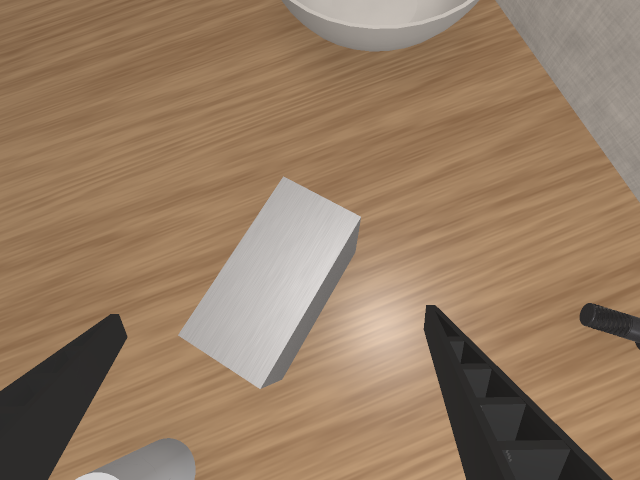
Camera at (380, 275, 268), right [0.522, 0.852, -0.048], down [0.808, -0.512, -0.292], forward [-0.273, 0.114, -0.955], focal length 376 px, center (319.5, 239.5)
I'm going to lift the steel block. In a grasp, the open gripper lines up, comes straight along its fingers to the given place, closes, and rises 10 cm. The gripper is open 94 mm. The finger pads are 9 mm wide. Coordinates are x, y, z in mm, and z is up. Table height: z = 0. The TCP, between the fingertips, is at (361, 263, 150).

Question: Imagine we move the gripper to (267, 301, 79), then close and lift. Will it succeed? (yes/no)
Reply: no

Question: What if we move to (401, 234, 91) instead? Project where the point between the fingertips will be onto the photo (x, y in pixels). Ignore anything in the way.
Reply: (283, 453)

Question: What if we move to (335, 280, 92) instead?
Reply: (296, 266)
